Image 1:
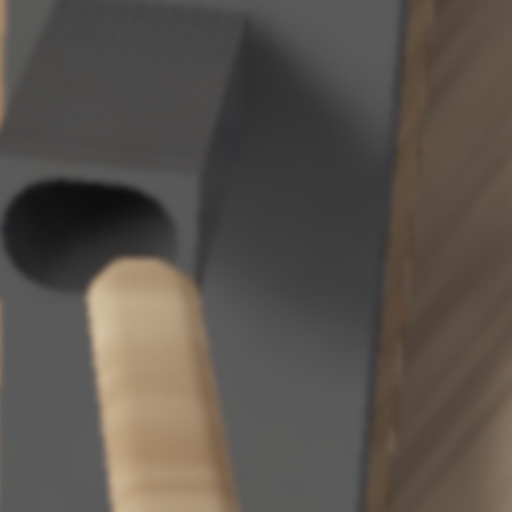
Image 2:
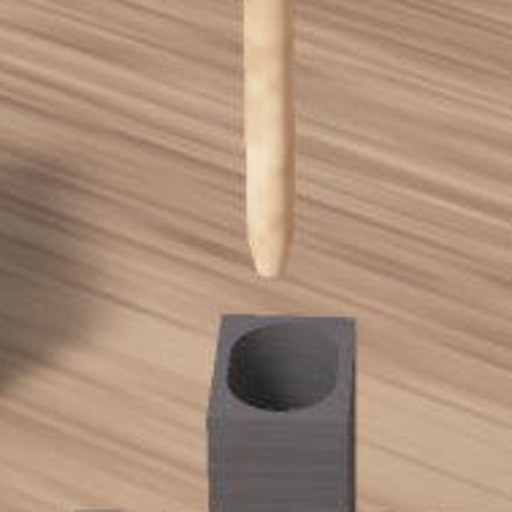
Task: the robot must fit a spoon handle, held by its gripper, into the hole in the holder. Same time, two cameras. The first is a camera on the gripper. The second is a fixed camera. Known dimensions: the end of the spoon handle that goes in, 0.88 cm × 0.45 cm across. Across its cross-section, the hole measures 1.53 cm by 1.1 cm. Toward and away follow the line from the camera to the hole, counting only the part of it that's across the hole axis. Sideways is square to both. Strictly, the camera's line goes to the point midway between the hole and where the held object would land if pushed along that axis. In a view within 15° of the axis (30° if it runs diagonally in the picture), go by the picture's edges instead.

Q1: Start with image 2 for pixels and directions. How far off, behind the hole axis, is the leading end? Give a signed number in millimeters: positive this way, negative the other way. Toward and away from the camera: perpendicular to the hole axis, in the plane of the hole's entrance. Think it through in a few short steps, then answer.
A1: Image 2: leading end at (272, 267), hole at (283, 366)
Image 1: leading end at (140, 275), hole at (89, 238)
Let g be the gap along the axis, d the offset away from image 2's camera, and s the offset to the right in image 2
s ≈ -0.9 mm
In image 2 it looks 10.1 mm out along the axis: 0.82 g + 0.58 d = 10.1
In image 1 it looks 4.9 mm across the axis (right is positive): 0.94 d + 0.34 s = 4.9
Solving: g = 8.4 mm, d = 5.5 mm
So: 5.5

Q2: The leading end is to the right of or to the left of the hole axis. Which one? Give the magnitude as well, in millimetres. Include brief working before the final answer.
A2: Leading end at (272, 267), hole at (283, 366)
Gap along the axis ≈ 8.4 mm
Pushed straight in, it lands at (273, 335)
Its miss has a component of 9.4 px to the left
Scale that way ≈ 9.87 px/mm
Offset = 9.4 / 9.87 = 1.0 mm
So: Left, 1.0 mm

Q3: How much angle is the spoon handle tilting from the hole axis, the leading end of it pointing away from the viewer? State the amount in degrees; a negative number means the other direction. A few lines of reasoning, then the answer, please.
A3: If it were straight, the spoon handle would be seen about 57° from end-on
It's seen about 69° from end-on
Its tail end leans 69 - 57 = 12° away from the viewer, so its leading end points toward the viewer
So: -12

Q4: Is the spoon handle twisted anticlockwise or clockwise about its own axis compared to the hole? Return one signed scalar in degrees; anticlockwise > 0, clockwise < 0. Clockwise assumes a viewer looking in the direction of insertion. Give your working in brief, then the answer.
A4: Across its leading end, its midline runs from (258, 266) to (285, 267)
Matched to the hole, that would run from (258, 266) to (285, 267)
So it's rolled about 0°
So: 0
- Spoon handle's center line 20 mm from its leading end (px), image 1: (158, 392)
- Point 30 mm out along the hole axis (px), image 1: (27, 411)
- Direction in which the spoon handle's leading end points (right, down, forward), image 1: [-0.21, -0.46, 0.86]
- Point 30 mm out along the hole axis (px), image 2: (279, 109)
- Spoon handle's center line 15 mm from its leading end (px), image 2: (270, 125)
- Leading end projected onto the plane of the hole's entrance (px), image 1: (154, 230)

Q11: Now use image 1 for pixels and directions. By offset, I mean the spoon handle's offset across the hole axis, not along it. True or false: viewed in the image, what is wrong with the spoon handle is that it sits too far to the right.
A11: True

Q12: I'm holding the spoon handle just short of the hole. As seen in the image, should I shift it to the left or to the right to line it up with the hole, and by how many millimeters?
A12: To the left, 5.0 mm
